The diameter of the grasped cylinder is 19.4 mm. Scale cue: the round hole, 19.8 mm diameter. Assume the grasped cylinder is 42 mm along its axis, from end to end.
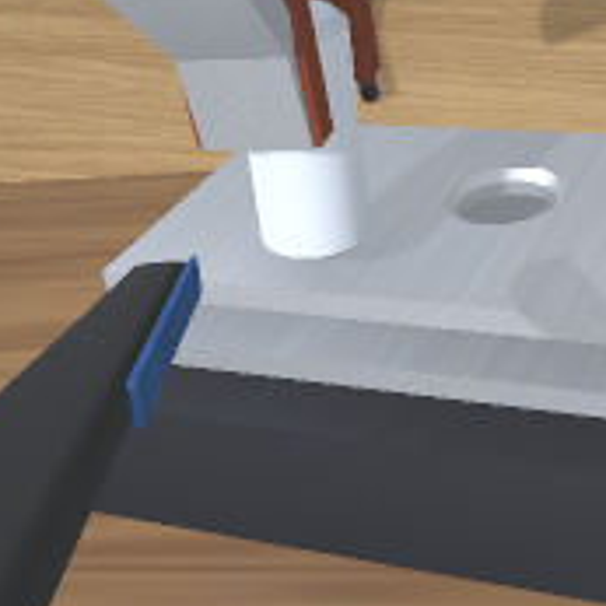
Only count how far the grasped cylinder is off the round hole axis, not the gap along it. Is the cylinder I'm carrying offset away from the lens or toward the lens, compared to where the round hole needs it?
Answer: It's offset toward the lens.
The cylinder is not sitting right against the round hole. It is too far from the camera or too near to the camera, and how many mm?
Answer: Too near to the camera, by 21 mm.
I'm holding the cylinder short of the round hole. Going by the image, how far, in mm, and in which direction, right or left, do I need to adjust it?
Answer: 36 mm, right
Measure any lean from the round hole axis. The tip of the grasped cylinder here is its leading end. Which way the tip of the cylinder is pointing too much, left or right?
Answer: It points too much to the left.
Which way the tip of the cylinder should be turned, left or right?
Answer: It should be turned to the right.
